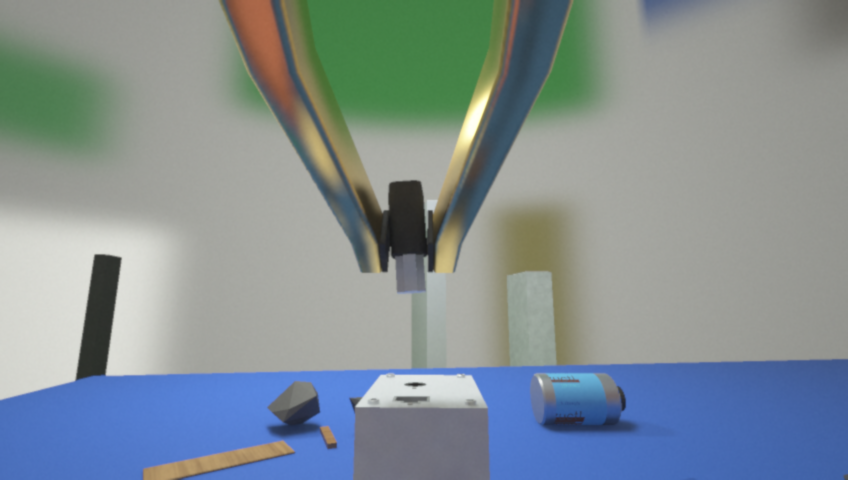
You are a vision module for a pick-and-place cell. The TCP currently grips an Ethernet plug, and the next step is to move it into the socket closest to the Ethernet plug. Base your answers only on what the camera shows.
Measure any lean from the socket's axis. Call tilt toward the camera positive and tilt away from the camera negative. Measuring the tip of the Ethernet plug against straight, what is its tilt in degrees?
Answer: +3°

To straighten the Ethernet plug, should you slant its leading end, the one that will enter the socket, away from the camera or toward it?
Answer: away

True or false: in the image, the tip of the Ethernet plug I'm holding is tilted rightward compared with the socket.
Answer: True

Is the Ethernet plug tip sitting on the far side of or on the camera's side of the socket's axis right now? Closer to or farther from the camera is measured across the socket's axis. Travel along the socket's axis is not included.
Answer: Far side

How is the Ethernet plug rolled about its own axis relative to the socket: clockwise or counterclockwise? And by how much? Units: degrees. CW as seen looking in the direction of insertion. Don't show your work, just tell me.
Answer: 2° counterclockwise
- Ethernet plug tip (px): x=411, y=292
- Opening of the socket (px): x=411, y=398
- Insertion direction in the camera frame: [0.00, 0.99, -0.17]
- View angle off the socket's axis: 77°
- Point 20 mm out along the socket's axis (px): x=411, y=344
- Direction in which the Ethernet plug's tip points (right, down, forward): [0.07, 0.97, -0.23]
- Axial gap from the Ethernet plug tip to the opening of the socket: 39.8 mm
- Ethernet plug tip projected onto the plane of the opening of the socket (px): x=411, y=395
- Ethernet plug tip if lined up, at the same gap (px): x=412, y=292
